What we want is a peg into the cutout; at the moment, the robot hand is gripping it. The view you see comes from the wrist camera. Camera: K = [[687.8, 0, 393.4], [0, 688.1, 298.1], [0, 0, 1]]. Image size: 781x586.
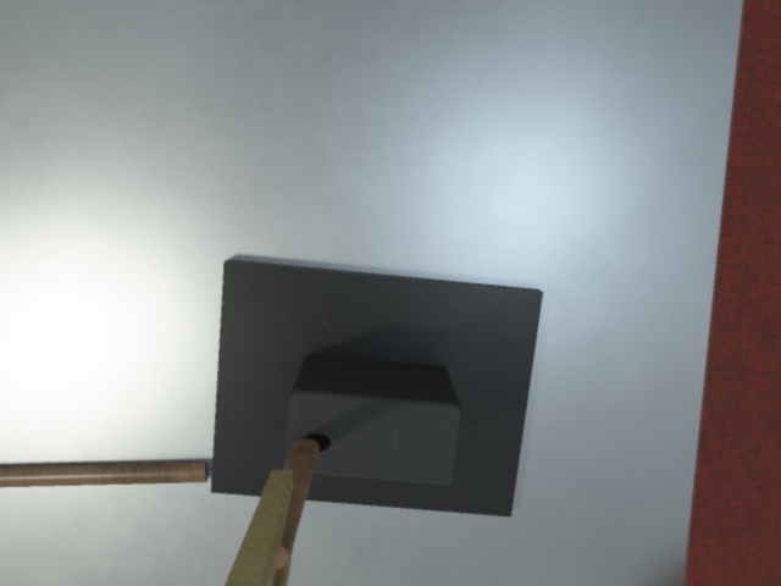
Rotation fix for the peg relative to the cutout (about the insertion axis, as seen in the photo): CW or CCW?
CW
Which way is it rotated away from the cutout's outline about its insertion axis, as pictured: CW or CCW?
CCW
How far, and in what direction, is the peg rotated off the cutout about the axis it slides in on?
5 degrees counterclockwise
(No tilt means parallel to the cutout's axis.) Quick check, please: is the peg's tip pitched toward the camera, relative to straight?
No
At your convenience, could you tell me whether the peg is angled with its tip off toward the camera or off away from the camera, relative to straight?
Away
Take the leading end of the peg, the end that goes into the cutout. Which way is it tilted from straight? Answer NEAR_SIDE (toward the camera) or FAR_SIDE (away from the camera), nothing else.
FAR_SIDE
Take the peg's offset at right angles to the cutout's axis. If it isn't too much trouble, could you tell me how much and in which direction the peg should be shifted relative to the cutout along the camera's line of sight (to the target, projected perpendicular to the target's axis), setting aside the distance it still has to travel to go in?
1.4 mm toward the camera
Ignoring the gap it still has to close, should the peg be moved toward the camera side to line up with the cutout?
Yes
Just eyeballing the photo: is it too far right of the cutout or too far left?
It's too far left.
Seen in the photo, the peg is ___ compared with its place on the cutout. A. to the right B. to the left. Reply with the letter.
B
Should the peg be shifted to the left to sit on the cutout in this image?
No
